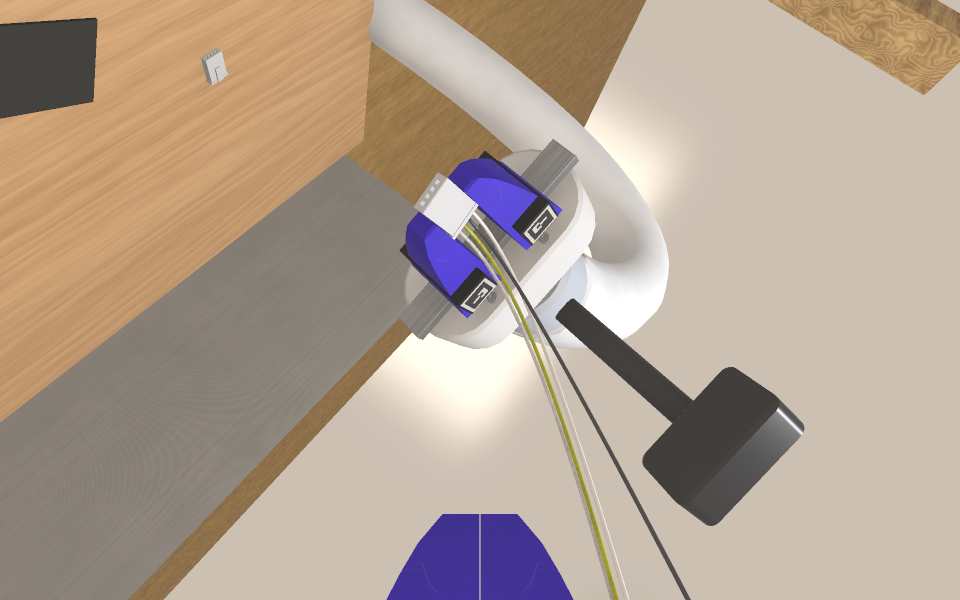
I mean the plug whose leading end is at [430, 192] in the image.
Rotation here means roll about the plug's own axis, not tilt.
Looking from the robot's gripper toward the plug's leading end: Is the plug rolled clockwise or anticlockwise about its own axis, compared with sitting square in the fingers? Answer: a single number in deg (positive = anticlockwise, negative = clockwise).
-7
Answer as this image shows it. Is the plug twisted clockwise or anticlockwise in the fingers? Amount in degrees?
Anticlockwise, 7 degrees
